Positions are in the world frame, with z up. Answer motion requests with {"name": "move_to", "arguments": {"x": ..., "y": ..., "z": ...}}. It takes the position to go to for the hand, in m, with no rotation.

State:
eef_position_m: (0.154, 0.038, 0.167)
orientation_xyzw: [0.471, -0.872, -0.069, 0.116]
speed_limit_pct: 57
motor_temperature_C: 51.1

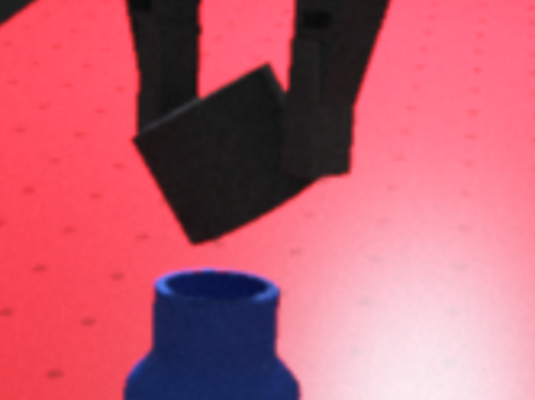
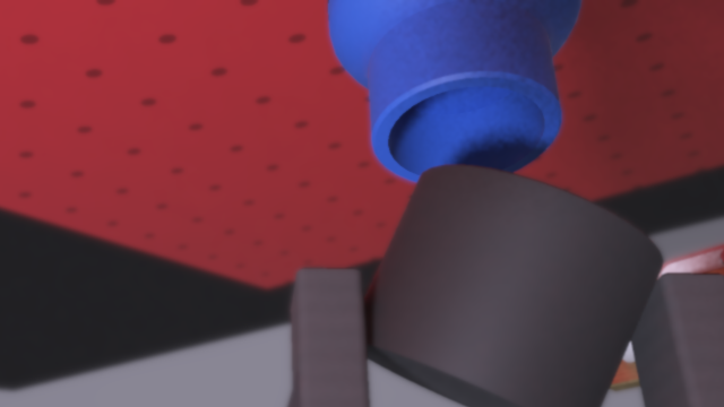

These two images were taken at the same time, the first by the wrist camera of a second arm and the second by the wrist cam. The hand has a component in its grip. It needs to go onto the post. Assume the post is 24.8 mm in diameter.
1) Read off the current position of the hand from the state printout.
(0.154, 0.038, 0.167)
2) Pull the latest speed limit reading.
57%
